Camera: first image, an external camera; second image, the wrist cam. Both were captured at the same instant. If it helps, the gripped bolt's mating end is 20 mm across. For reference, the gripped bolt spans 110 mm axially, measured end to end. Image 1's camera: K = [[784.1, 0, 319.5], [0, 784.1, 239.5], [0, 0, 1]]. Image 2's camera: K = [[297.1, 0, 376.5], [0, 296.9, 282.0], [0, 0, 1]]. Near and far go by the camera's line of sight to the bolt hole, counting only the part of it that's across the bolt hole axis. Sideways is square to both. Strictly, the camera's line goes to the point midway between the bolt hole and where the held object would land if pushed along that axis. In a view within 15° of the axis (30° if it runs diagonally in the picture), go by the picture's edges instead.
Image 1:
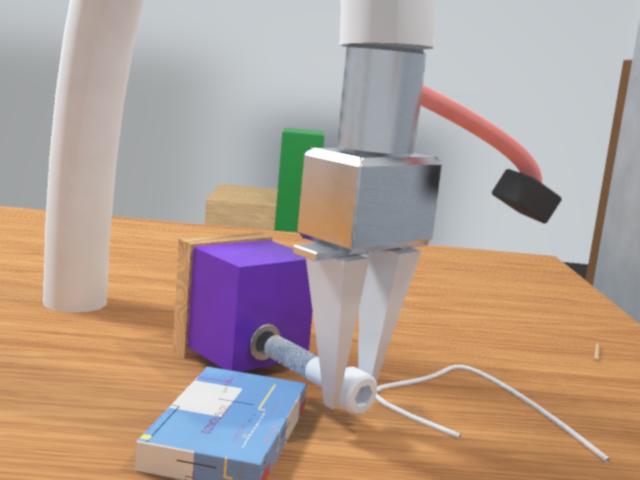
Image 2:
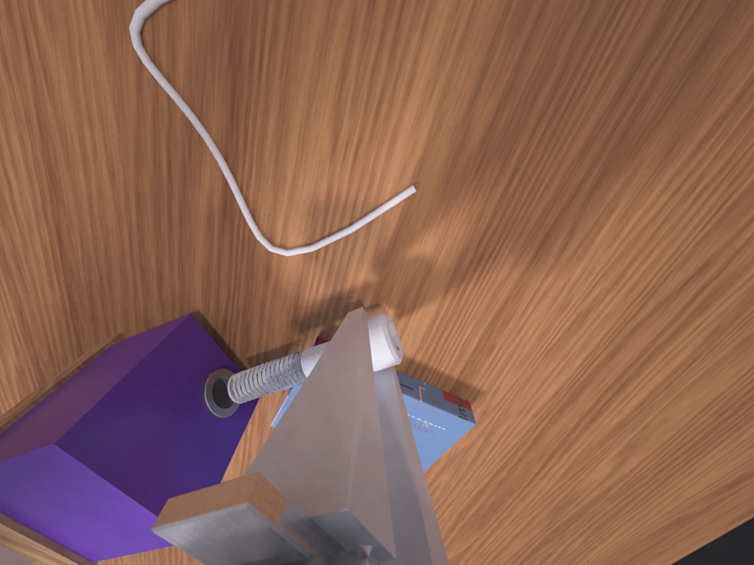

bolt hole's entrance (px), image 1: [265, 342]
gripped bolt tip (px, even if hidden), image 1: [273, 346]
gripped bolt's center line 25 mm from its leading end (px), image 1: [291, 356]
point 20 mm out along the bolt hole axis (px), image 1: [280, 350]
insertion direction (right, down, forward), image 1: [-0.65, -0.22, 0.73]
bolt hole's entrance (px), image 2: [224, 392]
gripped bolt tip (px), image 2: [237, 388]
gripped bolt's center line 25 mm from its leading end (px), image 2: [270, 377]
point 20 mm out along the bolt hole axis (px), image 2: [249, 383]
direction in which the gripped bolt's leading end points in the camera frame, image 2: [-0.92, 0.34, 0.19]
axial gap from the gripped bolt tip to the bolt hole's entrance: 10.8 mm
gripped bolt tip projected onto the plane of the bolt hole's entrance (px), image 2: [224, 392]
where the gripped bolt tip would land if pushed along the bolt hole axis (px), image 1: [265, 342]
